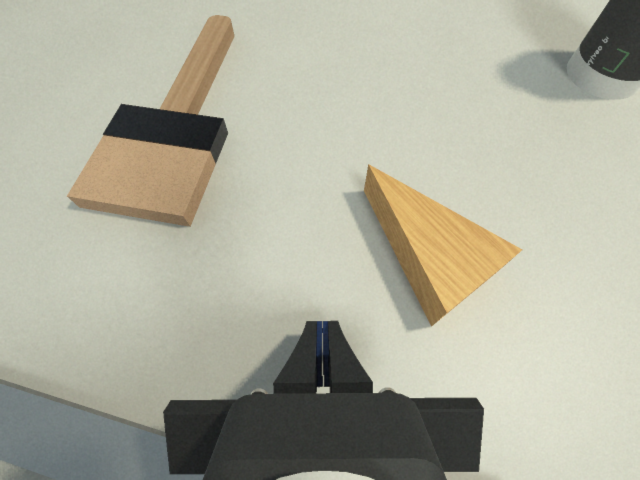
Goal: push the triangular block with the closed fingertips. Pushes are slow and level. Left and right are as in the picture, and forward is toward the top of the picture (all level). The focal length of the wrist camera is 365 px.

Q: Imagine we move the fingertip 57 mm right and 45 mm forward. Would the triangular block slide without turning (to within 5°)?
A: Yes

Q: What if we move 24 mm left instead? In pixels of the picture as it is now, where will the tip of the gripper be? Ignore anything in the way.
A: (270, 334)
